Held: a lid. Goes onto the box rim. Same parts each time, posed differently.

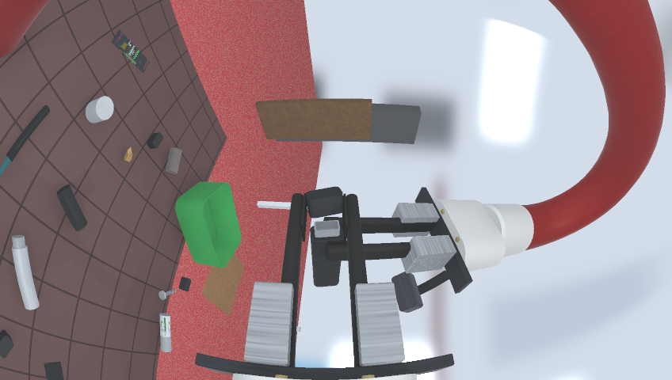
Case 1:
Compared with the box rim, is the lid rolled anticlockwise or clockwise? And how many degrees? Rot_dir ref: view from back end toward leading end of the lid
8° anticlockwise
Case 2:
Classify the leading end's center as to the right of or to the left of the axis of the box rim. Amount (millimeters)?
1.0 mm left
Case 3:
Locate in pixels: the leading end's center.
(325, 211)
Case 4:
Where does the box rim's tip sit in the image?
(326, 225)
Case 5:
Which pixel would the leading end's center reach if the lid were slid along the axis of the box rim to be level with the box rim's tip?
(325, 228)
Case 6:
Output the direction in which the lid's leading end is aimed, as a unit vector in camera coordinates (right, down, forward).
[0.07, 0.90, 0.42]

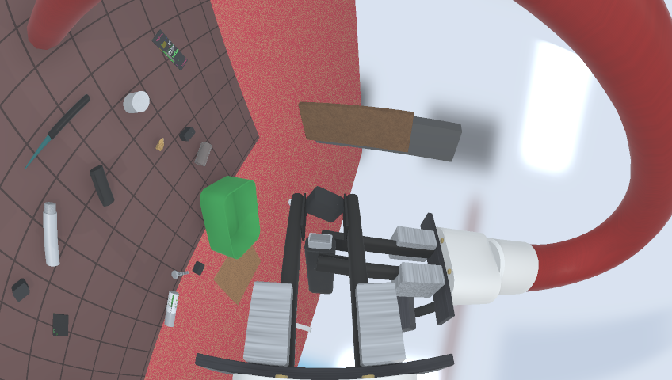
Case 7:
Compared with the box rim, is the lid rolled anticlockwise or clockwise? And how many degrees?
5° anticlockwise
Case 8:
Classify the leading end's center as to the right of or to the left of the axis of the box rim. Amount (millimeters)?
0.3 mm left
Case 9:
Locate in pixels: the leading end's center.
(319, 210)
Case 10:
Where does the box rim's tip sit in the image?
(320, 238)
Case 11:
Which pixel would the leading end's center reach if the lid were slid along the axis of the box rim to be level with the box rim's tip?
(319, 241)
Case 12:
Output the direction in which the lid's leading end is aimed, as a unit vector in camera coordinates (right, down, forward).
[-0.56, 0.61, 0.56]

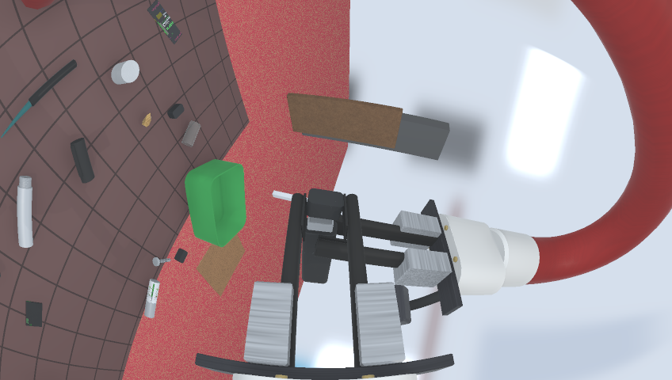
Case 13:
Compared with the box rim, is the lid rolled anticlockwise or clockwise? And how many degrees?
4° anticlockwise
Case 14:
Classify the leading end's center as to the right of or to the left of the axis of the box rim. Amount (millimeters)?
0.7 mm right
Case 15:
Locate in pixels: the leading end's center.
(322, 211)
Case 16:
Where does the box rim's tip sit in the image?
(320, 219)
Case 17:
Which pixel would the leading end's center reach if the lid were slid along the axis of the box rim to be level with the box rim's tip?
(321, 221)
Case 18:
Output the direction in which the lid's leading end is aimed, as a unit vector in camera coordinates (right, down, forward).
[-0.23, 0.72, 0.66]

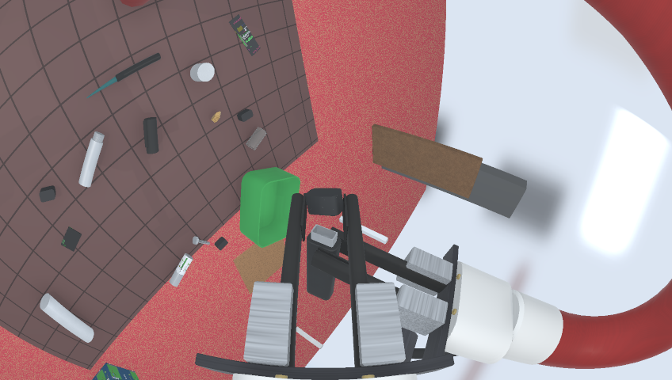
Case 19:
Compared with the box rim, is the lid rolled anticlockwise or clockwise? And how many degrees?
0°
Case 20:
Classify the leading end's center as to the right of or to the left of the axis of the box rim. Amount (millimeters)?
0.3 mm right
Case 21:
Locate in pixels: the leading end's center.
(326, 210)
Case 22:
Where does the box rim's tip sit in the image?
(324, 232)
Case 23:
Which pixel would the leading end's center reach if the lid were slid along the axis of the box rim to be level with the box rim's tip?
(324, 234)
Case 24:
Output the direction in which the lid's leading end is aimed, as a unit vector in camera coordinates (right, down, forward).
[0.16, 0.92, 0.35]

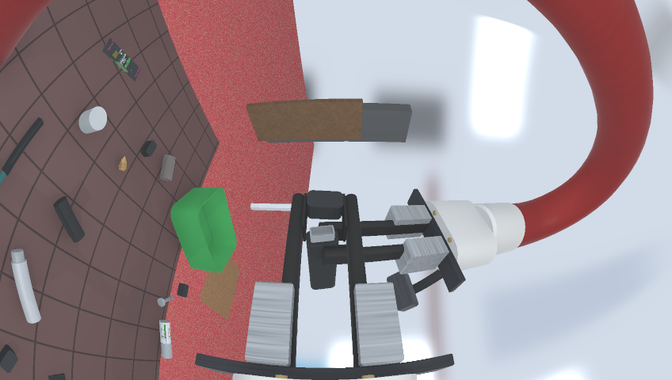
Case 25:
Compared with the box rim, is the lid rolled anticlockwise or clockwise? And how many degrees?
8° clockwise
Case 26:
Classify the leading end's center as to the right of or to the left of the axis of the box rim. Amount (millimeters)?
1.5 mm right
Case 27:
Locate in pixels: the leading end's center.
(324, 211)
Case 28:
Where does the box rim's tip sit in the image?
(322, 230)
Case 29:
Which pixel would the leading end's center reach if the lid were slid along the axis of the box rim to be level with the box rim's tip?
(324, 232)
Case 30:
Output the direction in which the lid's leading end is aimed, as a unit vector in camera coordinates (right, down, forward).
[-0.09, 0.66, 0.75]

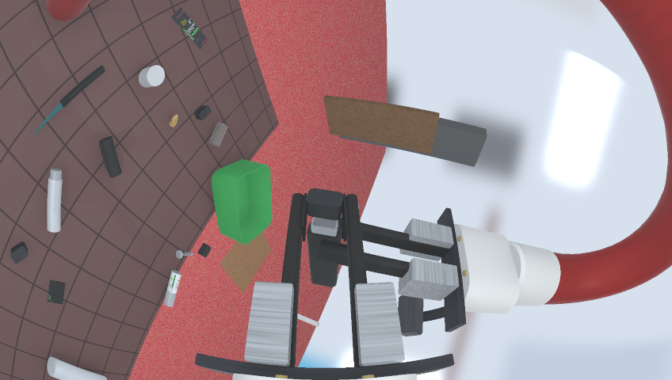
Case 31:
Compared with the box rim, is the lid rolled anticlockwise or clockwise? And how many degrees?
0°
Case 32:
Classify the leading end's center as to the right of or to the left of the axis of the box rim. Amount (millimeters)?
0.0 mm
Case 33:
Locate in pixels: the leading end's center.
(324, 211)
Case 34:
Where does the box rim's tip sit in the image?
(324, 222)
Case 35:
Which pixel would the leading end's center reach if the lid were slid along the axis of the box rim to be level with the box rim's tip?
(324, 222)
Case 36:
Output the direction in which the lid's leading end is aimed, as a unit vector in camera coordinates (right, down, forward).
[-0.04, 0.74, 0.67]

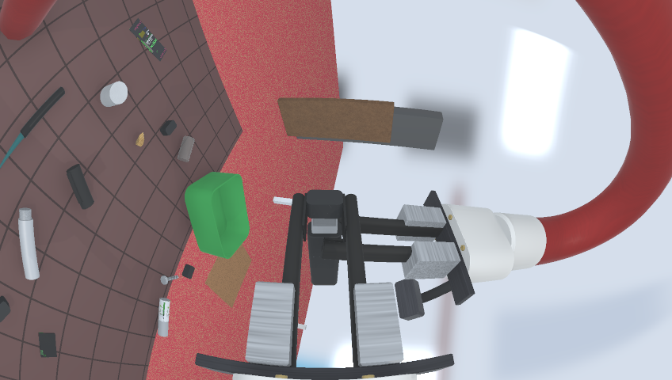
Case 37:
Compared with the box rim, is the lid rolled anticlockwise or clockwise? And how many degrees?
0°
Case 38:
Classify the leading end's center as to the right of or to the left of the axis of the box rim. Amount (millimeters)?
0.0 mm
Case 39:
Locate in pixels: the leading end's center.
(324, 211)
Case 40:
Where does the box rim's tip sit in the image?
(324, 221)
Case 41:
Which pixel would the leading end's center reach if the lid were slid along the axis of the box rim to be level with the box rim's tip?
(324, 221)
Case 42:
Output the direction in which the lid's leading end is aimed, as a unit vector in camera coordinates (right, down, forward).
[-0.04, 0.74, 0.67]
